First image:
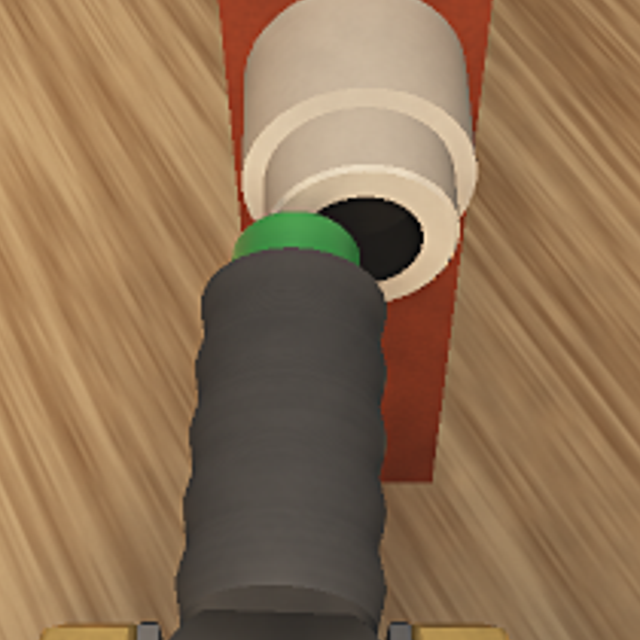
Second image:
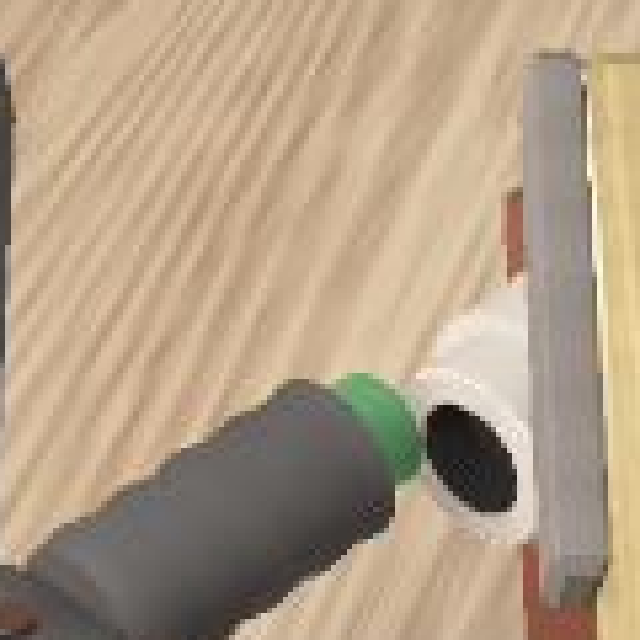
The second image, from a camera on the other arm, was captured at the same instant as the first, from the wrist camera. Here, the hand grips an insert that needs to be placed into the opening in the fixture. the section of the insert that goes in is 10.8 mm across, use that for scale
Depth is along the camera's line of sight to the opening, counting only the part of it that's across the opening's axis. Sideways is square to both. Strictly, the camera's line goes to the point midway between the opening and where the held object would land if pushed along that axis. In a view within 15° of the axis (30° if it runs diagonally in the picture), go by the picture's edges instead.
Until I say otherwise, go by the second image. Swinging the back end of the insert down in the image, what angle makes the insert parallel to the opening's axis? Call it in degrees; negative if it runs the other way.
+2

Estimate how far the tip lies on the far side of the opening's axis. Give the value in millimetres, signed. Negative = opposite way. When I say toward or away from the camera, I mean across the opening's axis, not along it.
+0.9

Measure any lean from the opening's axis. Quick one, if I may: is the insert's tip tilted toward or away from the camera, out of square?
Toward

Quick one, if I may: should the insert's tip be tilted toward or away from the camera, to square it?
Away
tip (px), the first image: [296, 255]
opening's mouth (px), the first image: [361, 242]
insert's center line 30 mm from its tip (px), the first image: [281, 567]
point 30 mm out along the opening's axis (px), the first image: [374, 533]
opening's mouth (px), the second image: [470, 459]
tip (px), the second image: [381, 425]
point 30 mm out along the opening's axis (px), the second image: [232, 637]
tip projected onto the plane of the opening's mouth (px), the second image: [418, 398]
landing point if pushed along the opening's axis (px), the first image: [295, 211]

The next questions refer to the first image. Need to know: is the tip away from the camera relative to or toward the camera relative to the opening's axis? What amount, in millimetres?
toward, 4.1 mm

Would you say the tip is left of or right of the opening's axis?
left

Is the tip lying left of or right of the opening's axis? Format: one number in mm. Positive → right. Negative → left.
-5.7
